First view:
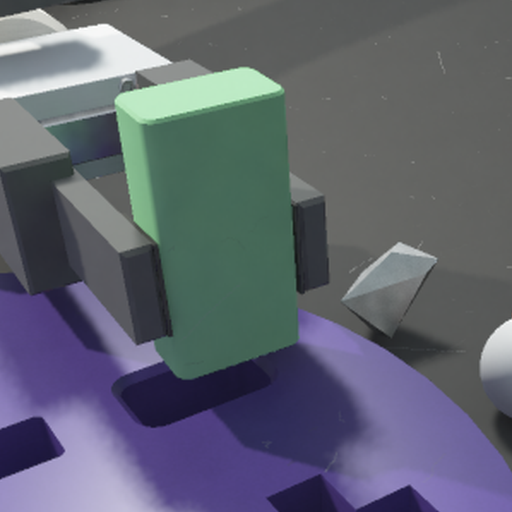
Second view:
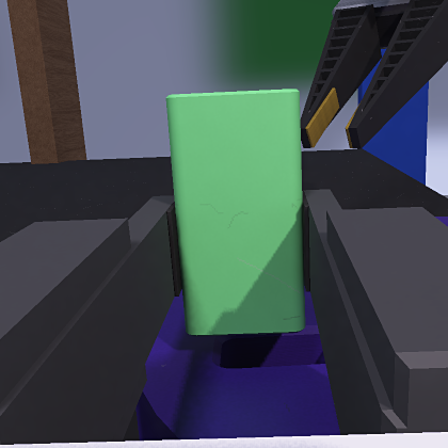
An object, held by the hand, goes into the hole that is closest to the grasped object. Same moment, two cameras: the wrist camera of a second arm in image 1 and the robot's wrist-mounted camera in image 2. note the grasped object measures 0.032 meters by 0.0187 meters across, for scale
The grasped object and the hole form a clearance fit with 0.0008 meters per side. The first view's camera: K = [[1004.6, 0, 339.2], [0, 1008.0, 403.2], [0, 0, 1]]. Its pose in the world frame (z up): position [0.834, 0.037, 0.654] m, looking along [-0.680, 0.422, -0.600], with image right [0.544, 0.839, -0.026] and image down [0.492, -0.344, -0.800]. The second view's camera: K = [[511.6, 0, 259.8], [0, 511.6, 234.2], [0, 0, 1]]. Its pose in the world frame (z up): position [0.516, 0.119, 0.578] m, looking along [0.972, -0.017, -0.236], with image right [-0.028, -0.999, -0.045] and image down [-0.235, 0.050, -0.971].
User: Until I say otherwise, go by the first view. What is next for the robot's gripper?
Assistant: Roll the object 2 degrees anticlockwise, as seen from its upper end. Move the object 8.7 mm to the left and 2.9 mm nearer to the camera. Then push it straight in.
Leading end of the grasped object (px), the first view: (227, 344)
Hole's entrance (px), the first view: (195, 380)
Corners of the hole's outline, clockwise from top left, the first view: (113, 383), (236, 339), (276, 377), (148, 426)
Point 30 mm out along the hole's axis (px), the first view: (180, 270)
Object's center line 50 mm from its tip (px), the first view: (205, 145)
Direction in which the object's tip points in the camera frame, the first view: [0.03, 0.80, 0.60]
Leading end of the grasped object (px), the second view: (246, 321)
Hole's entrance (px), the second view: (280, 344)
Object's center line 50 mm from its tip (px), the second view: (236, 139)
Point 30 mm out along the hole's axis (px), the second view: (276, 241)
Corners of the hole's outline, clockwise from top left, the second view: (222, 332), (334, 326), (347, 358), (218, 365)
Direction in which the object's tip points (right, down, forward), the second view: [0.04, 0.97, 0.24]
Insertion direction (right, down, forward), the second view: [0.04, 0.97, 0.24]
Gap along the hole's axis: 7.2 mm
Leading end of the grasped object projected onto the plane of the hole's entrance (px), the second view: (247, 345)
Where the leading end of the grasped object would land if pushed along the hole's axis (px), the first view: (230, 369)
